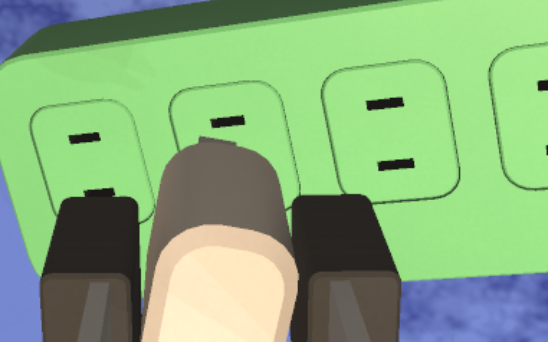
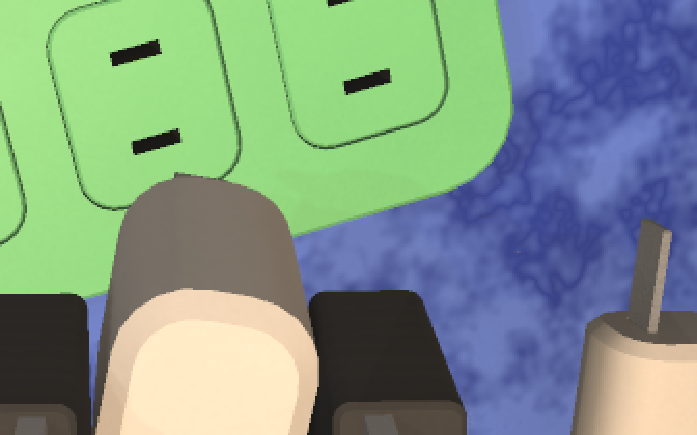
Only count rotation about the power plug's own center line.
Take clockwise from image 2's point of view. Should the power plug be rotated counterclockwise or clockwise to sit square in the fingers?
counterclockwise

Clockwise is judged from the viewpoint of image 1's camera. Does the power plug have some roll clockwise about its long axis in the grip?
yes
